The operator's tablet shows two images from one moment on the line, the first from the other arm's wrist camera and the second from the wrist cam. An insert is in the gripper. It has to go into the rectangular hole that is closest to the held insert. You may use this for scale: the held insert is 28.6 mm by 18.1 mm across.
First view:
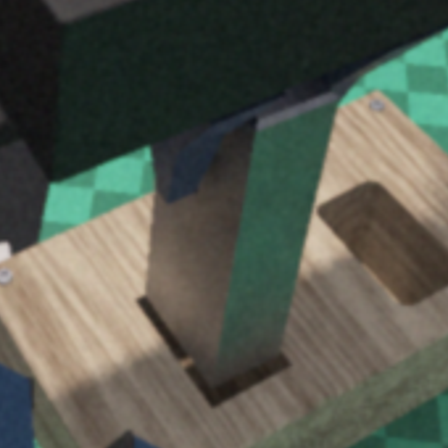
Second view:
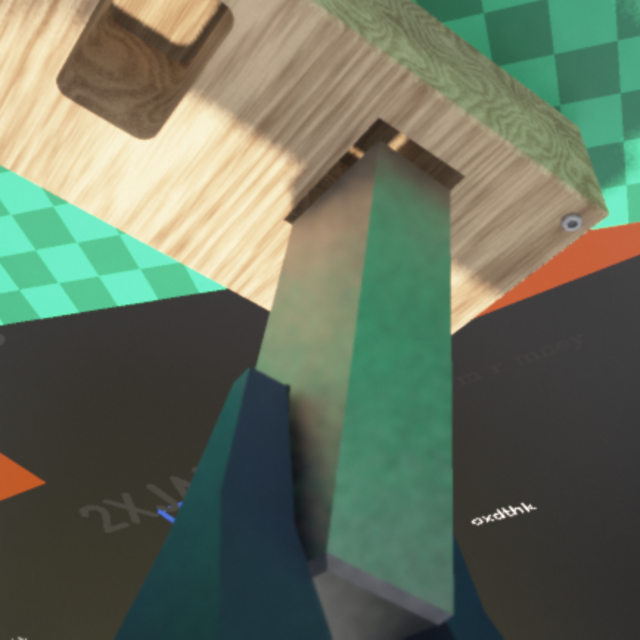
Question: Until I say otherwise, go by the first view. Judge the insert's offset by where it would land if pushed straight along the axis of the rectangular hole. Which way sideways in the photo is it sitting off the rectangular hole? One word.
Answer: left
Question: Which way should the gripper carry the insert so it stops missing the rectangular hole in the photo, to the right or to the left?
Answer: It should carry it to the right.
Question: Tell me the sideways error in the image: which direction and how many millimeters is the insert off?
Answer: Left, 0.6 mm
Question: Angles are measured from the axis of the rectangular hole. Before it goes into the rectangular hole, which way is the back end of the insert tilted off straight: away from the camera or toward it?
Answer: The back end is tilted 3° away from the camera.
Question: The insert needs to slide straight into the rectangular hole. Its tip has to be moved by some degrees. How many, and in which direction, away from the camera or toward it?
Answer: 3 degrees, away from the camera.
